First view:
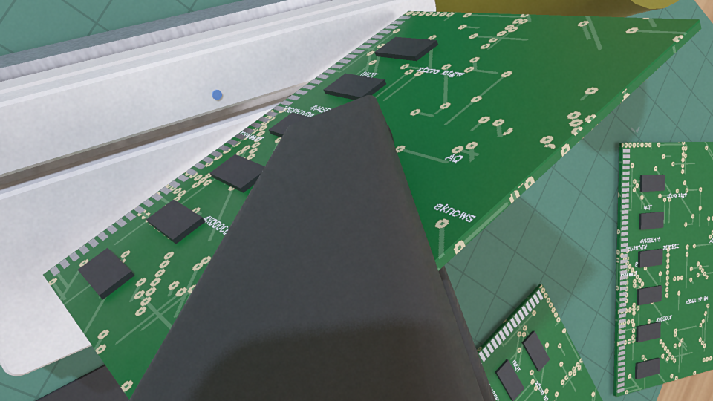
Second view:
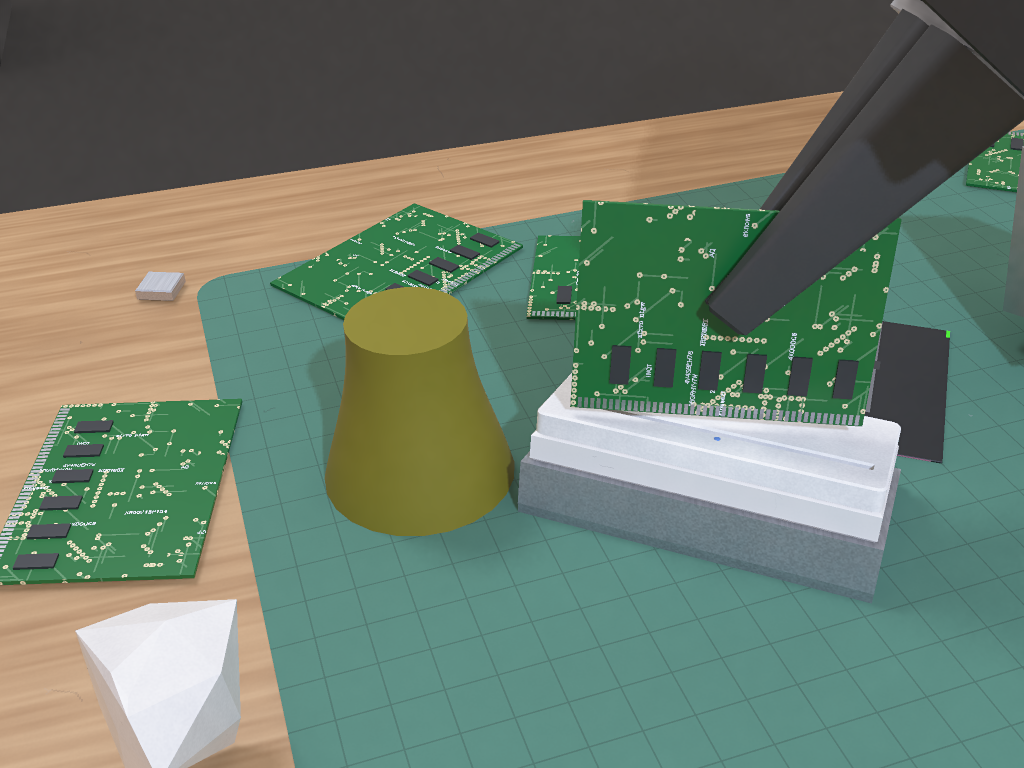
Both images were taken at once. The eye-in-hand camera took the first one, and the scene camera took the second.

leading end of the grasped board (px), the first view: (247, 131)
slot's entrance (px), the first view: (221, 118)
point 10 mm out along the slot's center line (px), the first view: (243, 127)
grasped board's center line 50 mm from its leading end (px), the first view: (399, 183)
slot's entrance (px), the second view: (720, 433)
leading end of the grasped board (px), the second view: (714, 415)
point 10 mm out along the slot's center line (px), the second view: (724, 404)
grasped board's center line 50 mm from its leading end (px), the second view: (733, 269)
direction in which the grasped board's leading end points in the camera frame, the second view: [-0.03, 0.89, 0.45]
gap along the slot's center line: 4.1 mm
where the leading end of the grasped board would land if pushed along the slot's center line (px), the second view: (713, 427)
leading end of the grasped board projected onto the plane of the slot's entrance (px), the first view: (238, 127)
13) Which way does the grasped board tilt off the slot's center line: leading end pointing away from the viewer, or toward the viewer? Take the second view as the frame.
away
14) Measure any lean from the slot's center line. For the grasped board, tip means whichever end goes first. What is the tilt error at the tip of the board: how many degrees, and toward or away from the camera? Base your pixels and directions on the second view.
2.1° away from the camera
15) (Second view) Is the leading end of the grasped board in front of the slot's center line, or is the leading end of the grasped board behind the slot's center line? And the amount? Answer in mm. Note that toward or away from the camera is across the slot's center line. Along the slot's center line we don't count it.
behind, 3.4 mm
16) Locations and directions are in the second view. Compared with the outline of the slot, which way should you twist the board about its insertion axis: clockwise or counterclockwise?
Twist it clockwise.
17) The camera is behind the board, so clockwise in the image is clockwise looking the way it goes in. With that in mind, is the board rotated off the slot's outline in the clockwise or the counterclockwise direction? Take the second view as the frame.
It's rotated off in the counterclockwise direction.
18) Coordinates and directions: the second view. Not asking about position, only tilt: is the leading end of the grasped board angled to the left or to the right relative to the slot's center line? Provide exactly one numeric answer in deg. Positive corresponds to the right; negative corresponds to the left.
1.0
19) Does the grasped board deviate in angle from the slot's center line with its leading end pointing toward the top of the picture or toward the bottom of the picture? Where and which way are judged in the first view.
down
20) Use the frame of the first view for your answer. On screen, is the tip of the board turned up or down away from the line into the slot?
down
